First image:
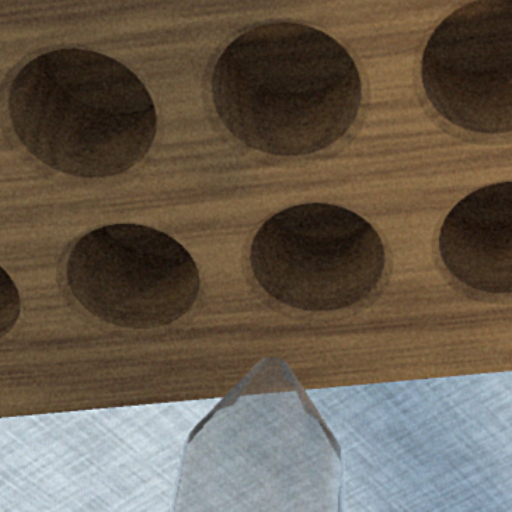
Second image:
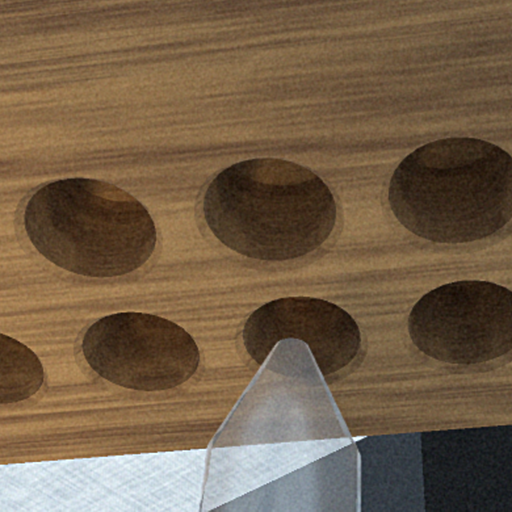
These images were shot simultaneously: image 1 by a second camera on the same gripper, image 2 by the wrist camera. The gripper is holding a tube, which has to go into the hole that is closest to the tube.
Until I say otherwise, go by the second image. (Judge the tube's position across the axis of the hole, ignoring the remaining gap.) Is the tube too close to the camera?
No.
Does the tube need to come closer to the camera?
Yes.
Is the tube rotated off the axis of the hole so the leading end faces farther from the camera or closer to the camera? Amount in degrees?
closer, 4.1°
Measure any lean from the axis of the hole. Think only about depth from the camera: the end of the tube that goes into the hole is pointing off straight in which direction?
Toward the camera
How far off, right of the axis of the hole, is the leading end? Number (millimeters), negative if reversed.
4.9
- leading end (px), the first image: [272, 371]
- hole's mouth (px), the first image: [317, 264]
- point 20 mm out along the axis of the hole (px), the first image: [312, 358]
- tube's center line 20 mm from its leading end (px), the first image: [259, 492]
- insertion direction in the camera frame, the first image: [0.01, -0.53, 0.85]
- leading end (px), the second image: [291, 349]
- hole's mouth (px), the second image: [269, 216]
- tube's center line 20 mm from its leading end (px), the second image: [281, 490]
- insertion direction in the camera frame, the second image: [0.01, -0.62, 0.78]
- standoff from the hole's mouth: 24.5 mm
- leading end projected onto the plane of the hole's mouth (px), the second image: [301, 226]
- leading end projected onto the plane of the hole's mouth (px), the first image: [284, 253]
